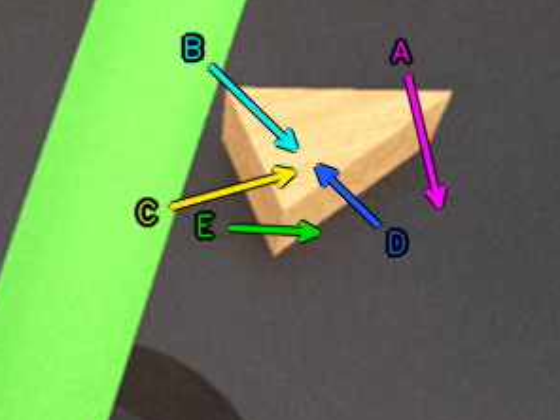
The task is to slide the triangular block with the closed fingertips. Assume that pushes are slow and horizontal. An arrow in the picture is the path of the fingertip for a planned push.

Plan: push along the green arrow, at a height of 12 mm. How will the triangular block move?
It slides, and turns counterclockwise by about 25° (seen from above).
